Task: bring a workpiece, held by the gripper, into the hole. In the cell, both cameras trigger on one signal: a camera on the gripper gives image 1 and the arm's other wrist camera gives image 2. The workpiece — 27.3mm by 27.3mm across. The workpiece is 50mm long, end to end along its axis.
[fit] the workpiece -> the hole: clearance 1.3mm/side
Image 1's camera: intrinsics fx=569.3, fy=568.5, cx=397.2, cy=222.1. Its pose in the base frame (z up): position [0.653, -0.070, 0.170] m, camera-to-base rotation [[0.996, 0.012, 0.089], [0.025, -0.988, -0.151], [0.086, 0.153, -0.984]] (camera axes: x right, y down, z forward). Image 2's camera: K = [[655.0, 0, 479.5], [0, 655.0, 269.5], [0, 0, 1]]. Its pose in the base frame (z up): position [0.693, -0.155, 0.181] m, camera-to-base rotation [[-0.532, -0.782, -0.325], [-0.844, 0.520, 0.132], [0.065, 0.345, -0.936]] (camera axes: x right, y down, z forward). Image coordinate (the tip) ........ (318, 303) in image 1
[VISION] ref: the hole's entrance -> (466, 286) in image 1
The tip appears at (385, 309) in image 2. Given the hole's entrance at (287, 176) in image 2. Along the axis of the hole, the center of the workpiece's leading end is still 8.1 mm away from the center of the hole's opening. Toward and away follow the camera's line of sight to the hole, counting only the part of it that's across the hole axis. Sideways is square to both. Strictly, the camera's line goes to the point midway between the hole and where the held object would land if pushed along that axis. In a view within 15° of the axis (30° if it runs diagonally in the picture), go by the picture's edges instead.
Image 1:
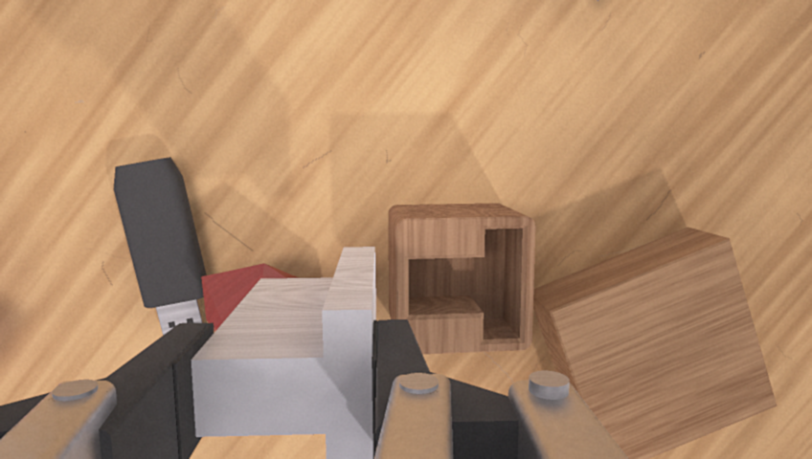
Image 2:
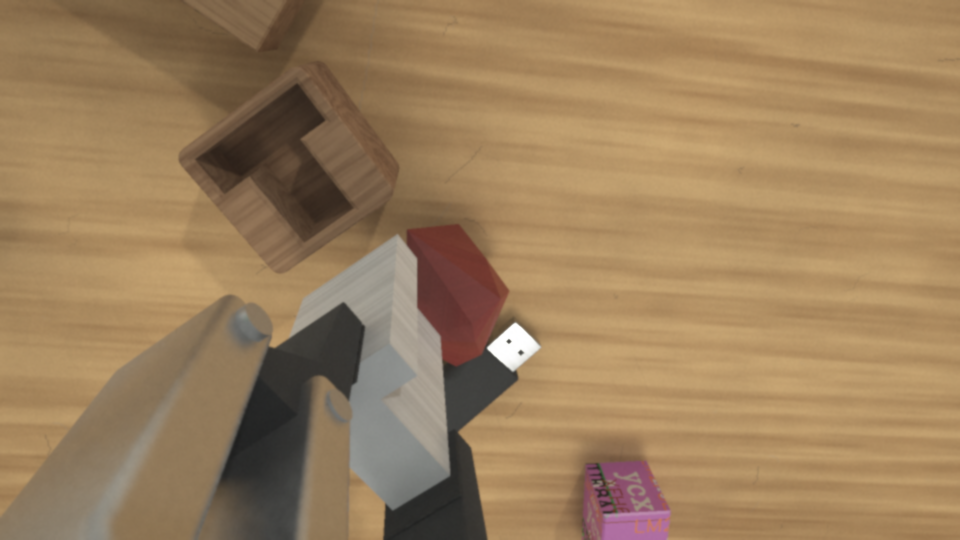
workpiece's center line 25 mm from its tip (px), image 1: (305, 339)
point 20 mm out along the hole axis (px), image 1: (484, 310)
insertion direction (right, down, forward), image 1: [-0.09, -0.15, 0.98]
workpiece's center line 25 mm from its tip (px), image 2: (380, 364)
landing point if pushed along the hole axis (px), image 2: (388, 296)
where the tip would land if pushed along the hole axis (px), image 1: (320, 293)

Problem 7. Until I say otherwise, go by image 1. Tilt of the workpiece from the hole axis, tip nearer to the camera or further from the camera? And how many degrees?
1 degree further

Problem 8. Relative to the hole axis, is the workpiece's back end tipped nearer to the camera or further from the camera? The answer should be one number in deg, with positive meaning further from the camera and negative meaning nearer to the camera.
-1

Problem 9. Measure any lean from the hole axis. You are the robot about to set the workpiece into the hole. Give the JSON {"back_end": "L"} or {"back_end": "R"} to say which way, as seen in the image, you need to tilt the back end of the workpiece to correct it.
{"back_end": "R"}

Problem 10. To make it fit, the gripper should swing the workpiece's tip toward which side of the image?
Left

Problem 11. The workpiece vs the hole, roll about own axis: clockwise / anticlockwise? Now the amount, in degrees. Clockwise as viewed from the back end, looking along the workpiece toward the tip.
0 degrees

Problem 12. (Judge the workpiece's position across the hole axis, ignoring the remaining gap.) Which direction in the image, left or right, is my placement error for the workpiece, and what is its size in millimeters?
Left, 36.4 mm

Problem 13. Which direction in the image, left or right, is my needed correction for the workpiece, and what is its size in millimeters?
Right, 36.4 mm
